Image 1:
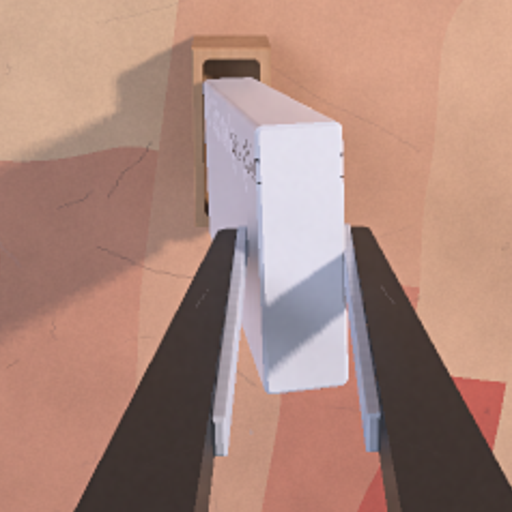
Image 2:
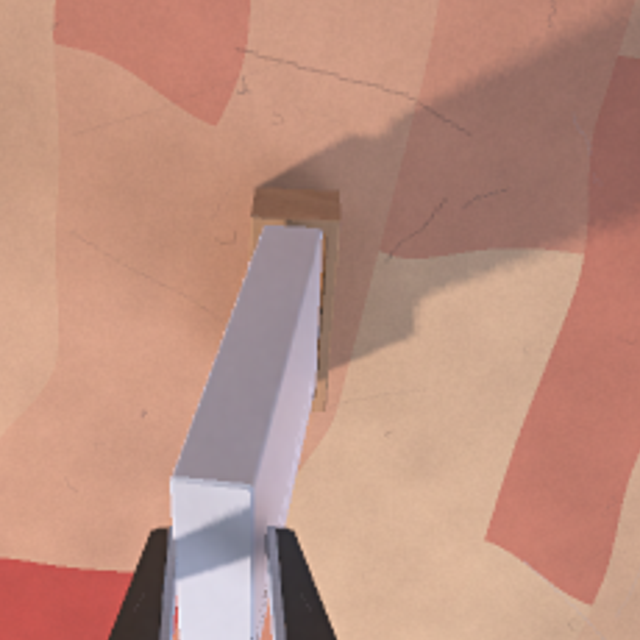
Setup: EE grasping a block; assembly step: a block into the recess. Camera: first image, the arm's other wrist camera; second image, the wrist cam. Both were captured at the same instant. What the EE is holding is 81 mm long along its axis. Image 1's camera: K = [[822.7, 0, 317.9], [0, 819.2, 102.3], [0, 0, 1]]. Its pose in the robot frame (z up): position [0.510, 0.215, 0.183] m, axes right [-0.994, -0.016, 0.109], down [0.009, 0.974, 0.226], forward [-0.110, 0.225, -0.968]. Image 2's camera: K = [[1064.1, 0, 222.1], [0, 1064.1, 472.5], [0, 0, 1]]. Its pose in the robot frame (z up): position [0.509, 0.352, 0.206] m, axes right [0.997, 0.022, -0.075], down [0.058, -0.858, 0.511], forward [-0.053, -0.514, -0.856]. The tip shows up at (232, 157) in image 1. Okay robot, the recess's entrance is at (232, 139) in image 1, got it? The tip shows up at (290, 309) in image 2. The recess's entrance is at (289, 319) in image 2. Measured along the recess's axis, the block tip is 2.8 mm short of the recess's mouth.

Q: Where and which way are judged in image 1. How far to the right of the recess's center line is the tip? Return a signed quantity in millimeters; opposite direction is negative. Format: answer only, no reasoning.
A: 0
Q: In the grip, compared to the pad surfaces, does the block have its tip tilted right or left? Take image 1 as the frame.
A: left
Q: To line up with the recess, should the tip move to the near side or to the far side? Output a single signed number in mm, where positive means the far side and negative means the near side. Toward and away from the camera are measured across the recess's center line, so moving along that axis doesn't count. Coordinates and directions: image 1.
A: -3
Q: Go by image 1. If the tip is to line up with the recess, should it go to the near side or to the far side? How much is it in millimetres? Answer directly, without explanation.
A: near side, 3 mm
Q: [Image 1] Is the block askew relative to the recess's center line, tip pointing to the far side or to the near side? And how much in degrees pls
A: far side, 7°
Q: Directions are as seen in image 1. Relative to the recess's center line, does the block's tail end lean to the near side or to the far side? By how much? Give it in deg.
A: near side, 7°
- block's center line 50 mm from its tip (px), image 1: (266, 207)
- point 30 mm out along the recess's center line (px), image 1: (233, 181)
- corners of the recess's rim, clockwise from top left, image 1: (202, 58), (260, 58), (260, 216), (204, 217)
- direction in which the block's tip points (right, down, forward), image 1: [-0.22, -0.10, 0.97]
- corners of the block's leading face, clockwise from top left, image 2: (265, 226), (319, 229), (313, 384), (264, 380)
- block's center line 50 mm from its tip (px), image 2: (249, 454)
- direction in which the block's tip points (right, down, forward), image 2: [0.19, -0.60, 0.78]
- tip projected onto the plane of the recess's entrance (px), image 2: (290, 304)
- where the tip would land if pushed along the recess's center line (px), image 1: (232, 154)
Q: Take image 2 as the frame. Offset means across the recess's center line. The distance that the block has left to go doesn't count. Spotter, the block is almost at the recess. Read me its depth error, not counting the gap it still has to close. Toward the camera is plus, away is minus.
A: +3 mm
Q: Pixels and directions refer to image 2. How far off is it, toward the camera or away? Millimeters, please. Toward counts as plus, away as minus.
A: +3 mm
